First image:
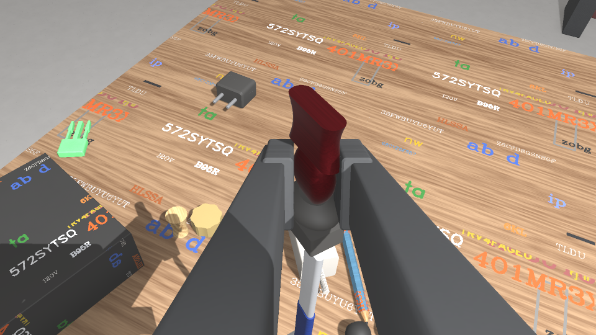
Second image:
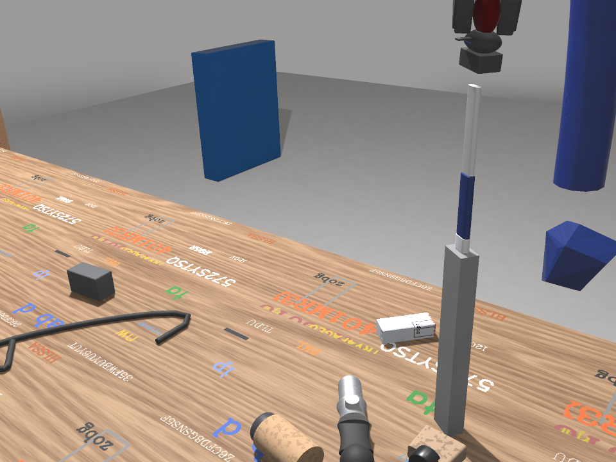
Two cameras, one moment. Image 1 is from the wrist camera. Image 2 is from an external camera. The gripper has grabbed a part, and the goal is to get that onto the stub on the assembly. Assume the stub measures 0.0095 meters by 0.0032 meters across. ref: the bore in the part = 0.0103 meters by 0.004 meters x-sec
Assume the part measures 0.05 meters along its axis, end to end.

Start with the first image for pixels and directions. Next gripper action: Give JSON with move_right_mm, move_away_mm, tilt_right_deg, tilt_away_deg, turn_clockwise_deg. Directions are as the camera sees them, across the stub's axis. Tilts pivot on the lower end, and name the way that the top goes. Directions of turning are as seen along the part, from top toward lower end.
{"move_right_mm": 1.7, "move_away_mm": -2.0, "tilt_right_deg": 3, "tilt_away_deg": -4, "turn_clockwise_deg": 0}
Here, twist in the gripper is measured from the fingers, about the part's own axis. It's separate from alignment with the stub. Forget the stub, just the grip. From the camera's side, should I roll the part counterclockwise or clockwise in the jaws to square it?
clockwise
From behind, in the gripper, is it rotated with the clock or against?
against
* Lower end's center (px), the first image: [312, 229]
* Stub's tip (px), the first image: [314, 250]
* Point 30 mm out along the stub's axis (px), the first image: [321, 196]
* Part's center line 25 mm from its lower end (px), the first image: [313, 176]
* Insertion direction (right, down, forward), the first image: [-0.05, 0.67, 0.74]
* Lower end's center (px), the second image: [479, 68]
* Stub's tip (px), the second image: [474, 85]
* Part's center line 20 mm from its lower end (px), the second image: [484, 26]
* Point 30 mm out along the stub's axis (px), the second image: [479, 23]
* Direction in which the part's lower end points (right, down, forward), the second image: [0.01, 0.87, 0.49]
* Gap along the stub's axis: 9.2 mm
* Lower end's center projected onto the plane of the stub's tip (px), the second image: [477, 86]
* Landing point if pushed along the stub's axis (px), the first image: [310, 244]
